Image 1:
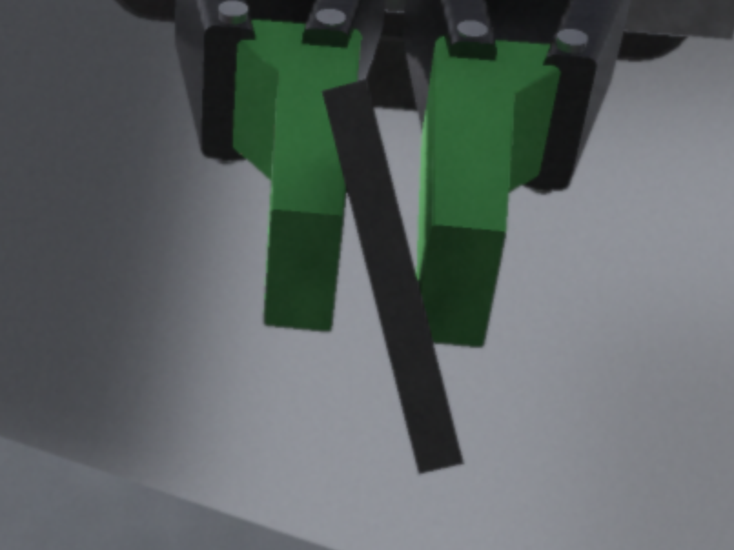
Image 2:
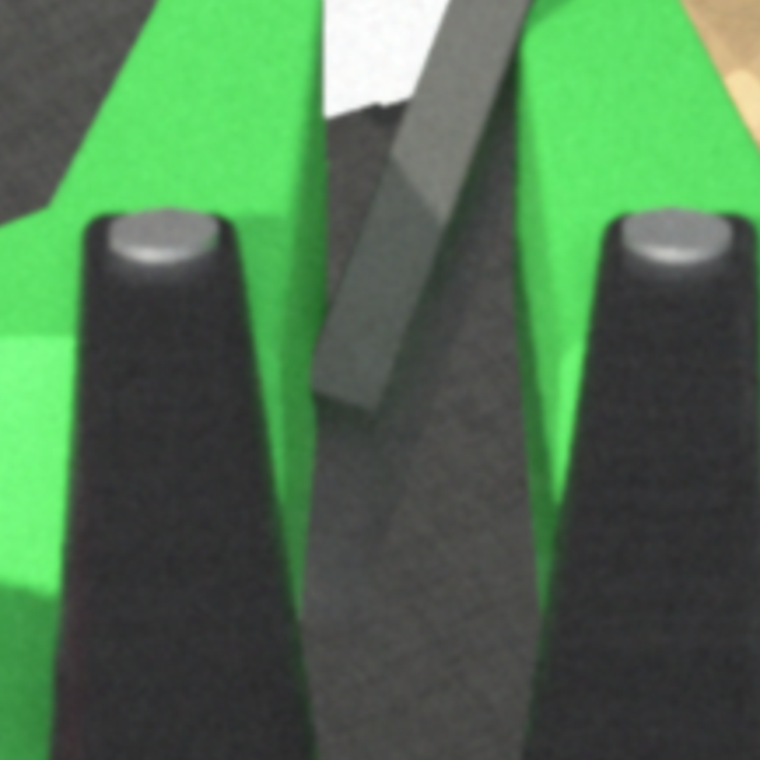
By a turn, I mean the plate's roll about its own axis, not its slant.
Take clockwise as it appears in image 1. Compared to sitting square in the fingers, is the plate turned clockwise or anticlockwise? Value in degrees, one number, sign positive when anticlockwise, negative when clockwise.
20
